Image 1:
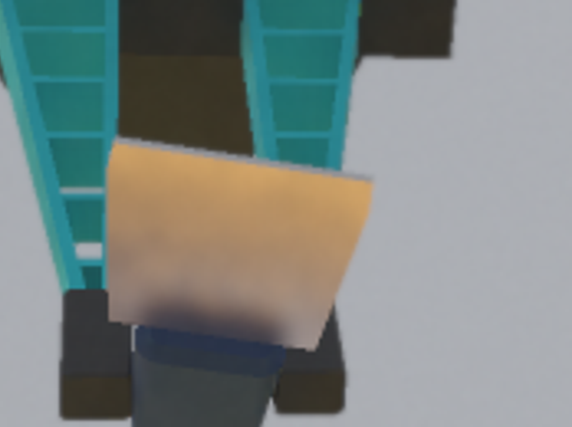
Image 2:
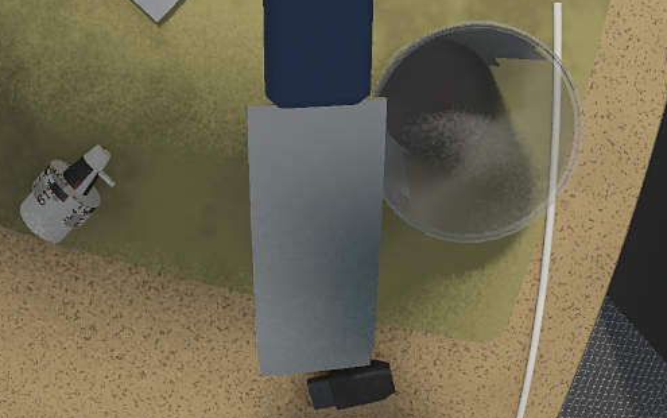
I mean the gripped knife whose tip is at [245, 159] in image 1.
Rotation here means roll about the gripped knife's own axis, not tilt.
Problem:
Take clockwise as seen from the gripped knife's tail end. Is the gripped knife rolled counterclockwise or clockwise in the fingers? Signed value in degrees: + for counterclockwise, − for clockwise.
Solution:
+9.4
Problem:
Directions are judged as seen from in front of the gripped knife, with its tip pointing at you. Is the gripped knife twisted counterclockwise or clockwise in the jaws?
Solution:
clockwise
